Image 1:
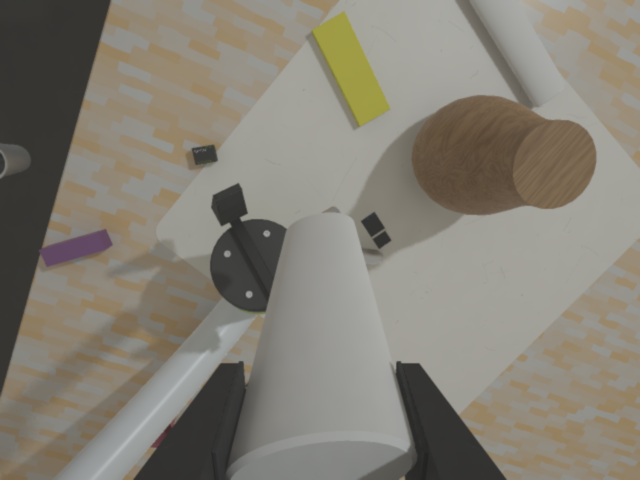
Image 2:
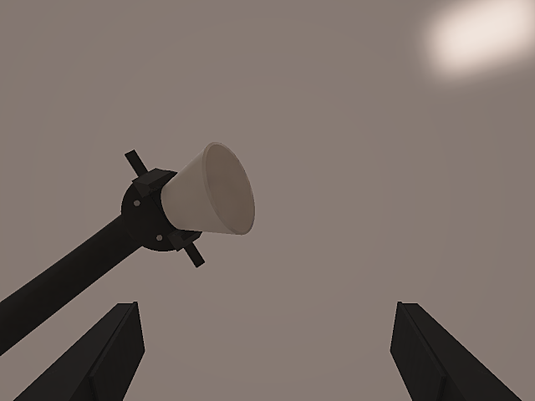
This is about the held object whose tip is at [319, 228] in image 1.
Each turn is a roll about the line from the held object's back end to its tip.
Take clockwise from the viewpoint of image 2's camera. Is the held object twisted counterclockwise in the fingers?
No
